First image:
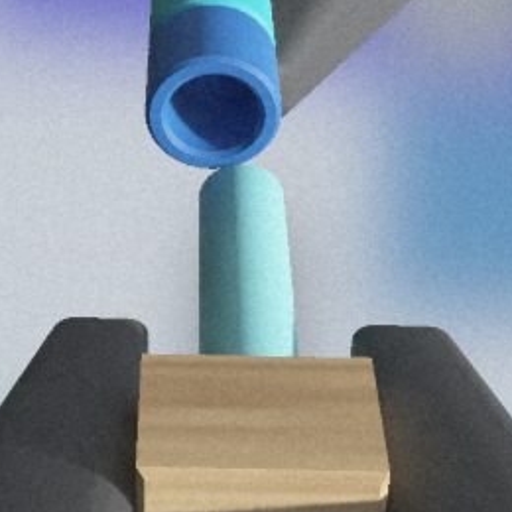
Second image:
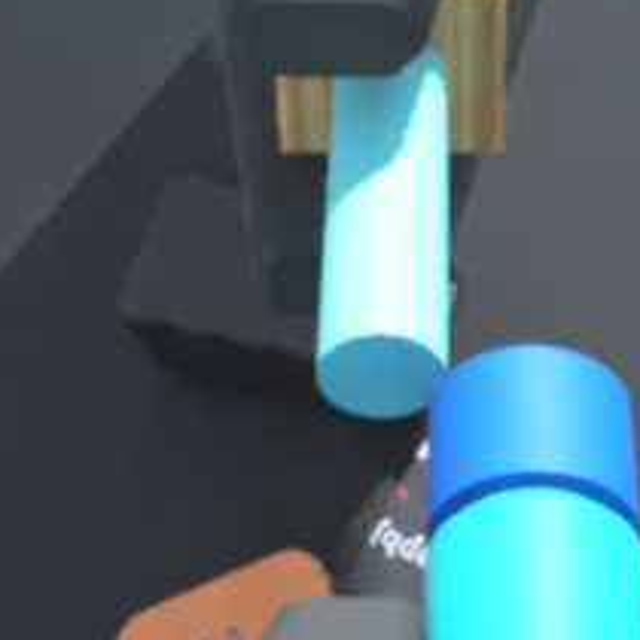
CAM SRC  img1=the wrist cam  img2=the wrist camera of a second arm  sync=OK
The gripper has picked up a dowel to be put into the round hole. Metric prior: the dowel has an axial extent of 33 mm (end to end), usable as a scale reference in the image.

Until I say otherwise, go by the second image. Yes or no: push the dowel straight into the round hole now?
No. Move the dowel 7.7 mm right and 2.3 mm farther from the camera. Then guide it straight in.
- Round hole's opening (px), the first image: (213, 116)
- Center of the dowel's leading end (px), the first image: (240, 198)
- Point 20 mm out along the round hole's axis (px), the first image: (217, 297)
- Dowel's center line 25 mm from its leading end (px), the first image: (253, 452)
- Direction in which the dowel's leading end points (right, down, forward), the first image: [0.03, -0.46, 0.89]
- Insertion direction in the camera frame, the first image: [0.02, -0.45, 0.89]
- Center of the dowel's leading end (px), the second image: (381, 375)
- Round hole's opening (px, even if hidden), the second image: (528, 407)
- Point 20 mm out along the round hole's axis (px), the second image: (519, 142)
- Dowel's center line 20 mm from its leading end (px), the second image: (388, 112)
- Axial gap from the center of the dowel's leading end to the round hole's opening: 0.2 mm
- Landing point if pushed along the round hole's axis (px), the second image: (381, 378)
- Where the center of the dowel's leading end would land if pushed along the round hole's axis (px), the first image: (240, 196)
